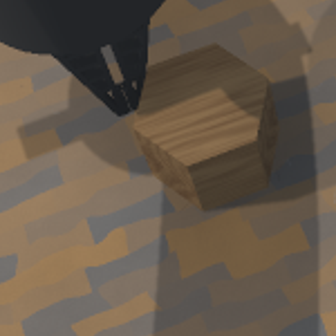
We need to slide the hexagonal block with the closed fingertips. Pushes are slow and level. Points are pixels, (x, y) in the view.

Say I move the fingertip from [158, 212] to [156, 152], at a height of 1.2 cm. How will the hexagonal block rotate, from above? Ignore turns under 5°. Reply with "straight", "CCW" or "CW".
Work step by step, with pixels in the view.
In the view, it goes mostly up.
The center of mass is at [209, 127]. Projected to the push's height, it's at [212, 137].
The push's line passes left of the center of mass.
Pushing up, left of the center of mass, turns it clockwise.
Answer: CW
